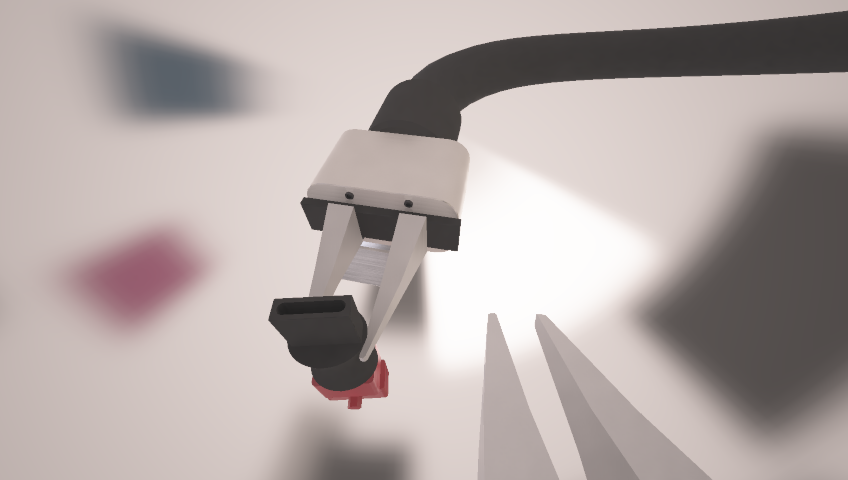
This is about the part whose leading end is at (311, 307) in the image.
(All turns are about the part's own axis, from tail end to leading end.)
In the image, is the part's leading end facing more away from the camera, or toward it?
Toward
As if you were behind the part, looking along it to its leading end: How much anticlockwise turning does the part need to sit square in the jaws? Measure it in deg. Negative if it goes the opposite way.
14
